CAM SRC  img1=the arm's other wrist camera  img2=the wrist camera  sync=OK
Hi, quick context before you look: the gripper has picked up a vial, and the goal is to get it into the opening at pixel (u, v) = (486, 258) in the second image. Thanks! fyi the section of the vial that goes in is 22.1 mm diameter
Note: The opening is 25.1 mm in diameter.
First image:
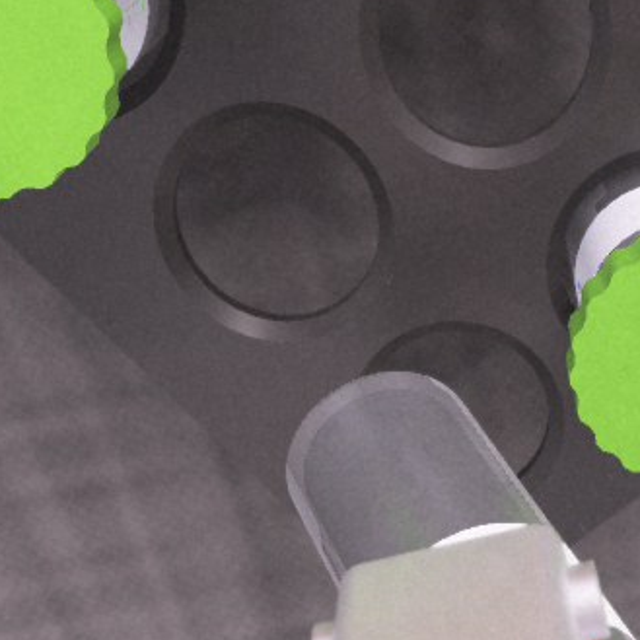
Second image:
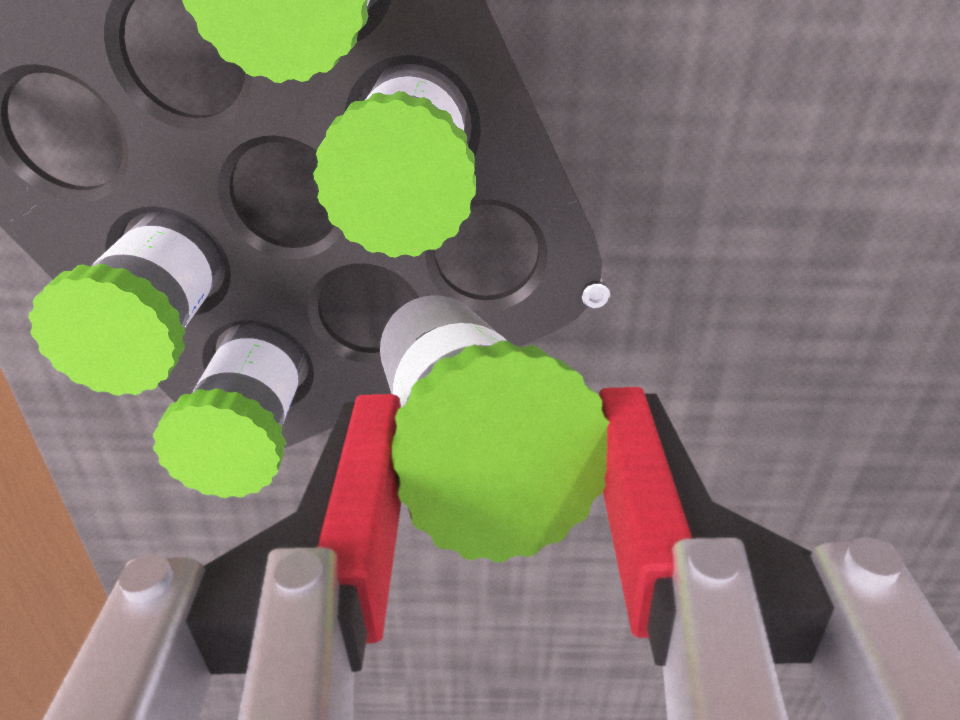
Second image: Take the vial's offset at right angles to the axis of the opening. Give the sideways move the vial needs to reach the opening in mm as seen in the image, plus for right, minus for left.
+10.7 mm

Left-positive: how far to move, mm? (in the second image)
-10.7 mm

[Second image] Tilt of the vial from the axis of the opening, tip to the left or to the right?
Left

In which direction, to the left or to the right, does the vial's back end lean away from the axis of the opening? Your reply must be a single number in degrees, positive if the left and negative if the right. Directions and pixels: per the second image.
-12

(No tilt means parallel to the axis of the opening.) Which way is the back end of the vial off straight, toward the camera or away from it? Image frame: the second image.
Toward the camera, by 20°.

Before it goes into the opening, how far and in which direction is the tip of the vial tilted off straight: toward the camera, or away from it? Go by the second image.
20° away from the camera

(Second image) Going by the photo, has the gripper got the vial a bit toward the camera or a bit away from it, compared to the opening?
A bit away from the camera, 7.1 mm.

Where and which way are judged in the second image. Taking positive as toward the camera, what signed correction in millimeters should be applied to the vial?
+7.1 mm
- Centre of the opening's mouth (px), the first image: [458, 425]
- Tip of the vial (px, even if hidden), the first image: [379, 454]
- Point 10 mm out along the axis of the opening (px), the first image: [457, 457]
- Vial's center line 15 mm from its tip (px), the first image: [426, 530]
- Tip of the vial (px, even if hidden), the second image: [433, 347]
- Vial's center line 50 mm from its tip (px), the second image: [488, 431]
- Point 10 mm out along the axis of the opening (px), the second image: [486, 277]
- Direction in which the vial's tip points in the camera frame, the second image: [-0.22, -0.25, 0.94]
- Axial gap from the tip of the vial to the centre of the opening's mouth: 29.1 mm
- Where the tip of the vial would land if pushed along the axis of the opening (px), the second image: [440, 282]
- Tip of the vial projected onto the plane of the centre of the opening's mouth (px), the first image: [391, 357]

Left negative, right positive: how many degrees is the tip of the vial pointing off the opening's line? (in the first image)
-22°

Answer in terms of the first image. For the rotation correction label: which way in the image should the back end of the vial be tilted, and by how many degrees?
Left, 22°

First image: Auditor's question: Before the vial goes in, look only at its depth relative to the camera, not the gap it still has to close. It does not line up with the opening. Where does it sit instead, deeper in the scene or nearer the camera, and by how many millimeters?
Nearer the camera, 8.7 mm

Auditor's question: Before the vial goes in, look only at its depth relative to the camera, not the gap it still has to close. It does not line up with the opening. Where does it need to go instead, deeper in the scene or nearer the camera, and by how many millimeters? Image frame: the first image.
Deeper in the scene, 8.7 mm
